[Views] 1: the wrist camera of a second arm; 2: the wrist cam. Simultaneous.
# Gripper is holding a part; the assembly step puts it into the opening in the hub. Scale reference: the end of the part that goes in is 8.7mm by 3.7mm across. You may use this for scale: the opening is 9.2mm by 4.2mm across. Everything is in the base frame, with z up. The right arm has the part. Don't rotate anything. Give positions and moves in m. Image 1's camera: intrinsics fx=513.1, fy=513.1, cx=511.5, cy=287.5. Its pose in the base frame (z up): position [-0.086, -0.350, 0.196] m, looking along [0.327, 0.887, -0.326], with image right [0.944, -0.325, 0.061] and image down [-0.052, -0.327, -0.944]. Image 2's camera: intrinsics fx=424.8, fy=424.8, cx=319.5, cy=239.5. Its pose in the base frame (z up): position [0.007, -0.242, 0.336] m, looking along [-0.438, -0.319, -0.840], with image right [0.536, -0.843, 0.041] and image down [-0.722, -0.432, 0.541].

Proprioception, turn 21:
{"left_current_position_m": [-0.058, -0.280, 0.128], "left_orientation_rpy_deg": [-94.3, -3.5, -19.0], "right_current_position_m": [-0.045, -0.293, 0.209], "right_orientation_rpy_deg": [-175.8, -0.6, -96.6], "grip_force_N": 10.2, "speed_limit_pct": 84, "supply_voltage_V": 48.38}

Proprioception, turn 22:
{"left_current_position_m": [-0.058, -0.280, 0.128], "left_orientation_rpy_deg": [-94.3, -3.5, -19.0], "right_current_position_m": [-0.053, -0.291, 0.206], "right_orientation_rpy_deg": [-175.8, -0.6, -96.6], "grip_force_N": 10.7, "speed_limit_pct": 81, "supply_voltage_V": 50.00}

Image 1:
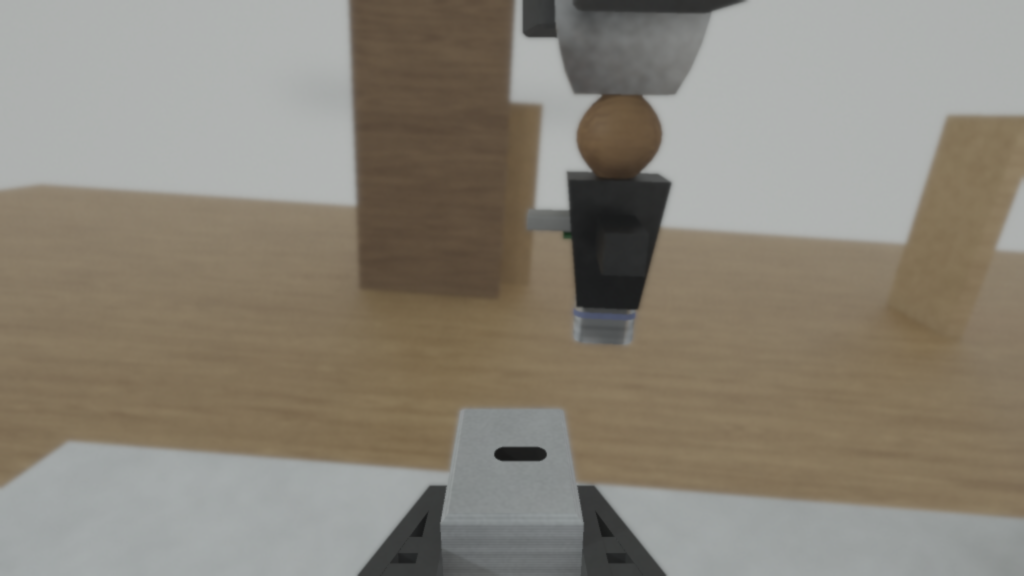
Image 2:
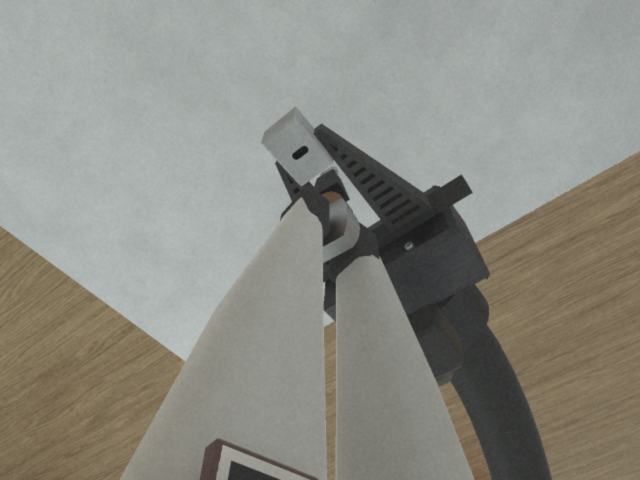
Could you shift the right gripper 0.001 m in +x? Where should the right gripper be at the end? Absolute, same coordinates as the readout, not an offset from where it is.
[-0.052, -0.291, 0.206]
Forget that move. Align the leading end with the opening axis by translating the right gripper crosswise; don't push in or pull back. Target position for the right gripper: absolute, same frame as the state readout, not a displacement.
[-0.062, -0.281, 0.205]
